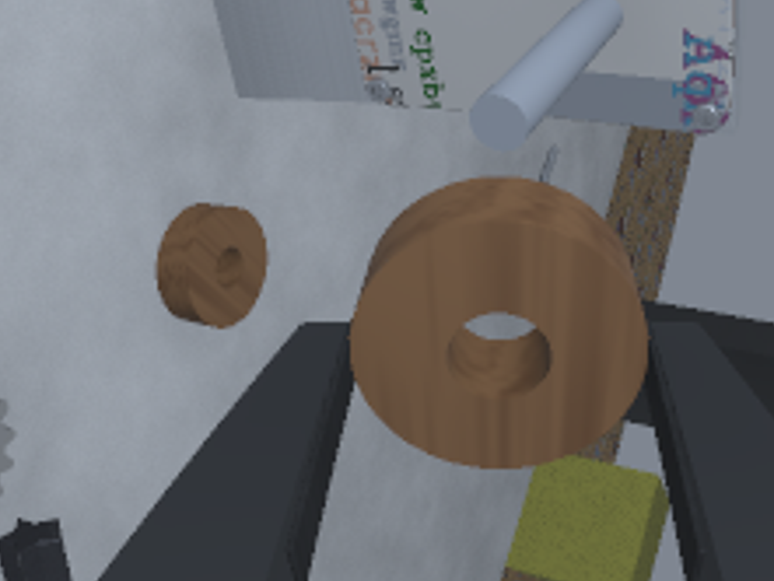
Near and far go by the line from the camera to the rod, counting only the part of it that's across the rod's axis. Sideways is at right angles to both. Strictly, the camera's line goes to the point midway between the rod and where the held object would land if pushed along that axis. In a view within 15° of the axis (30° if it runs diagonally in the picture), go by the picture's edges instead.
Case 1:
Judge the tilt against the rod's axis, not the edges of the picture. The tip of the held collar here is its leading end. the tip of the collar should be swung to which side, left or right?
right

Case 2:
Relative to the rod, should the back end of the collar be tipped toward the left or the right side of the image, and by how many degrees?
Toward the left side, 14 degrees

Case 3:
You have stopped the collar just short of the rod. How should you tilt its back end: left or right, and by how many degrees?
Left, 14°

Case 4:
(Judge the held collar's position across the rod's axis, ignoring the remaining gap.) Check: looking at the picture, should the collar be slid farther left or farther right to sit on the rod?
Farther left

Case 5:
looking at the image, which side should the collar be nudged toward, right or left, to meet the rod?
left

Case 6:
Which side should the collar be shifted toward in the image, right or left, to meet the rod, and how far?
Left, 16.5 mm

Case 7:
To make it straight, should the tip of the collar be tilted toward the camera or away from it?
The tip should be tilted 19° toward the camera.

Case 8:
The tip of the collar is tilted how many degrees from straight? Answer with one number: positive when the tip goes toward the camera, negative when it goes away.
-19°
